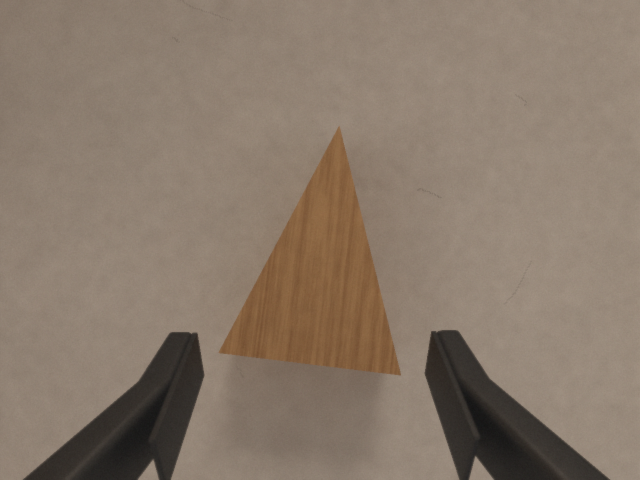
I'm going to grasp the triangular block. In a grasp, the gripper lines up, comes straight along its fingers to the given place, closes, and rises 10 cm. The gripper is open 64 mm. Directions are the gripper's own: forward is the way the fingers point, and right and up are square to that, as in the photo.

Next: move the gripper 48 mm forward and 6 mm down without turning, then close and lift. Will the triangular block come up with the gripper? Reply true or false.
true
